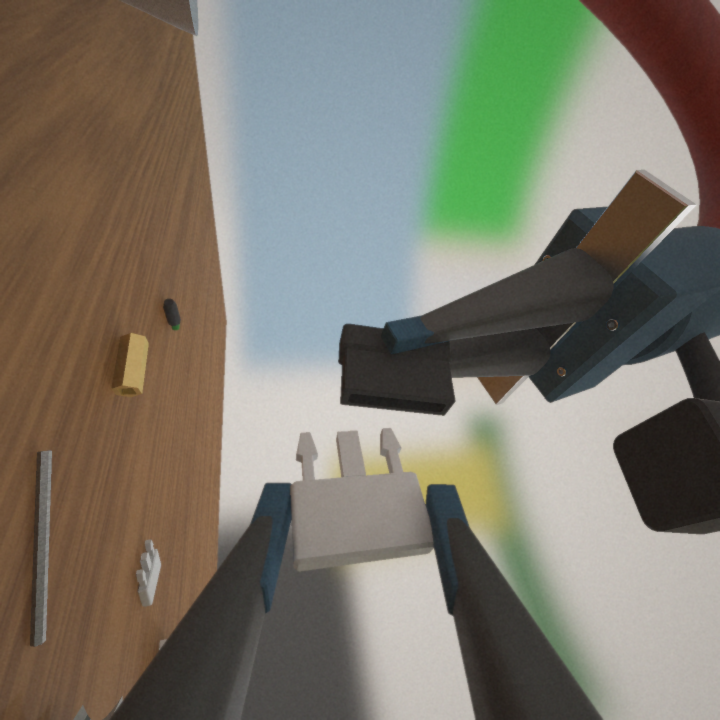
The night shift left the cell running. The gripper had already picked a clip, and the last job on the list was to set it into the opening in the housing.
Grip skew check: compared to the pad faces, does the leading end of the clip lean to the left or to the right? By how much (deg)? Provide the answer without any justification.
Left, 10°

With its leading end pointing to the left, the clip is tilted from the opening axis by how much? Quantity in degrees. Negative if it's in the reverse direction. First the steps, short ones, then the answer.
Leading end at [346, 434]
30 mm back along its center line: [361, 523]
If it were straight, that would be at [343, 529]
The difference has a component of 19.0 px to the right
At about 3.54 px/mm, that's 19.0 / 3.54 = 5.4 mm
Its rear end leans asin(5.4 / 30) = 10° that way, so its leading end points to the left
=> 10

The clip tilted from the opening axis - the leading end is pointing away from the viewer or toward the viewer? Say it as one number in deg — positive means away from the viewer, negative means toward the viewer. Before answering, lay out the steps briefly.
If it were straight, the clip would be seen about 63° from end-on
It's seen about 56° from end-on
Its rear end leans 63 - 56 = 7° toward the viewer, so its leading end points away from the viewer
=> 7

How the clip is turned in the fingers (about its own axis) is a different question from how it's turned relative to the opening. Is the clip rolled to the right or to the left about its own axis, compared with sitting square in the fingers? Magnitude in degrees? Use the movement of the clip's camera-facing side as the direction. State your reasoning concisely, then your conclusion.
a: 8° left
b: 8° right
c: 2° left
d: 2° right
Across its leading end, its midline runs from [300, 436] to [390, 431]
Square in the fingers, that would run from [300, 440] to [391, 427]
So it's rolled about 8° to the right
=> b

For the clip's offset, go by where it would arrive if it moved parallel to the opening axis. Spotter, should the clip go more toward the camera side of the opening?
No

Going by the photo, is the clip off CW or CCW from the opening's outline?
It's off 2° CCW.

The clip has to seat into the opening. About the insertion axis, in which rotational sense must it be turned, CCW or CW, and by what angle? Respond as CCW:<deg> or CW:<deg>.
CW:2

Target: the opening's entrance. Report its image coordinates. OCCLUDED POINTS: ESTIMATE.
[397, 403]

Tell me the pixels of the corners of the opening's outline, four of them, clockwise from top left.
[350, 393], [447, 404], [441, 412], [347, 402]

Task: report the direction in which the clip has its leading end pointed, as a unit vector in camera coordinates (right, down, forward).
[-0.16, -0.72, 0.67]

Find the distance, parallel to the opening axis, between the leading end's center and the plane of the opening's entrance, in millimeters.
13.7 mm

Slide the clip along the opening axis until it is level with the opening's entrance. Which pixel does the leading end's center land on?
[347, 399]

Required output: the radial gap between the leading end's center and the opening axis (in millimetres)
18.1 mm
